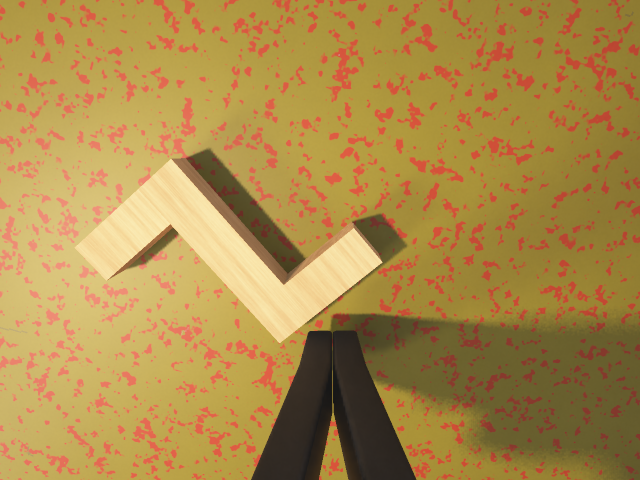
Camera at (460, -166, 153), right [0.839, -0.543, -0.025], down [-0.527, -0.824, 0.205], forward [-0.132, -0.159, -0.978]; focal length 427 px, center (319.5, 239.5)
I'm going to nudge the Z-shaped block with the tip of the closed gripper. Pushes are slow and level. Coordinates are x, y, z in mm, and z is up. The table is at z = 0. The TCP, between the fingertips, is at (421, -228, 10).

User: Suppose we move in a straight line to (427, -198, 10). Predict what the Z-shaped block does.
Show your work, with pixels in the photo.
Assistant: The push goes from (332, 356) to (302, 279).
In the photo, it goes mostly up.
The center of mass is at (232, 250).
The push's line passes right of the center of mass.
Pushing up, right of the center of mass, turns it counterclockwise.
Answer: It slides, and turns counterclockwise by about 15° (seen from above).
